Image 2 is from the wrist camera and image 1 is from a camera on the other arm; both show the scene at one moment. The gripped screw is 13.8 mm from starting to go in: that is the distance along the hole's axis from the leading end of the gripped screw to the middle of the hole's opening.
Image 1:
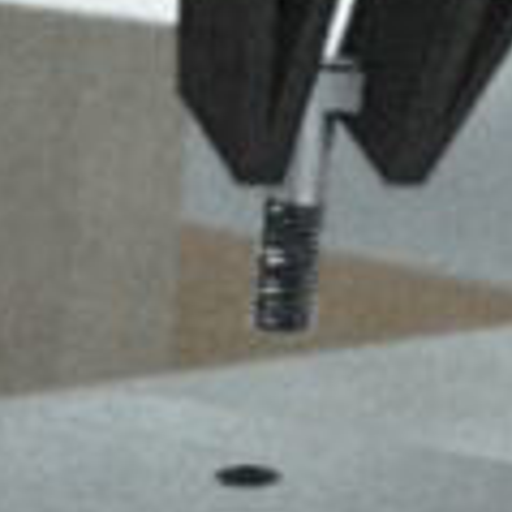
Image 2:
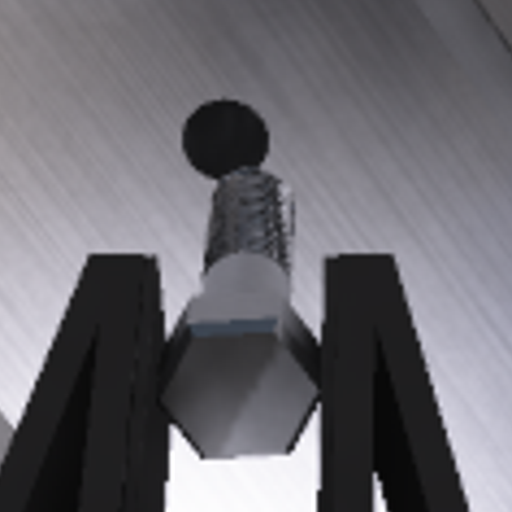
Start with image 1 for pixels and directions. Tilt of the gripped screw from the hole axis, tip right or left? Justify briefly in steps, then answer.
Tip at (280, 329)
10 mm back along its center line: (292, 225)
If it were straight, that would be at (287, 224)
The difference has a component of 4.7 px right
At about 11.22 px/mm, that's 4.7 / 11.22 = 0.4 mm
Its back end leans asin(0.4 / 10) = 2° that way, so its tip points left
=> Left
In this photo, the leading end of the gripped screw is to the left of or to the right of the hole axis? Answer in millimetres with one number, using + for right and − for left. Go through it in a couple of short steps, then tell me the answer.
Tip at (280, 329), hole at (248, 476)
Gap along the axis ≈ 13.8 mm
Pushed straight in, it lands at (271, 470)
Its miss has a component of 23.3 px right
Scale that way ≈ 11.02 px/mm
Offset = 23.3 / 11.02 = 2.1 mm
=> 2.1
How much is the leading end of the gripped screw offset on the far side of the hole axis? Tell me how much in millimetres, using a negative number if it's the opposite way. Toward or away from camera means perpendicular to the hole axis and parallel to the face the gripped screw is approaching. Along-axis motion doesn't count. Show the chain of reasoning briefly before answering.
Image 1: tip at (280, 329), hole at (248, 476)
Image 2: tip at (252, 205), hole at (225, 140)
Let g be the gap along the axis, d the offset away from image 1's camera, and s the offset to the right in image 1
s ≈ 2.1 mm
In image 1 it looks 13.7 mm out along the axis: 0.94 g + 0.33 d = 13.7
In image 2 it looks 4.0 mm out along the axis: 0.37 g - 0.89 d + 0.26 s = 4.0
Solving: g = 13.9 mm, d = 1.9 mm
=> 1.9
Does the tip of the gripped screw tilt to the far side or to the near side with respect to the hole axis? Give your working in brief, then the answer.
Tip at (280, 329)
10 mm back along its center line: (292, 225)
If it were straight, that would be at (287, 224)
The difference has a component of 0.6 px to the near side
At about 1.94 px/mm, that's 0.6 / 1.94 = 0.3 mm
Its back end leans asin(0.3 / 10) = 2° that way, so its tip points to the far side
=> Far side
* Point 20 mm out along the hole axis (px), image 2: (206, 252)
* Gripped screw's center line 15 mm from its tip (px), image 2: (245, 309)
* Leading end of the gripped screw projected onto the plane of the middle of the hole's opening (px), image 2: (262, 131)
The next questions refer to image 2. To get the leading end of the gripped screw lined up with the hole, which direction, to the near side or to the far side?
Far side
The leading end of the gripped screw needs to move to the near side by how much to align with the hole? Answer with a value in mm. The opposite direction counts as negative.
-1.2
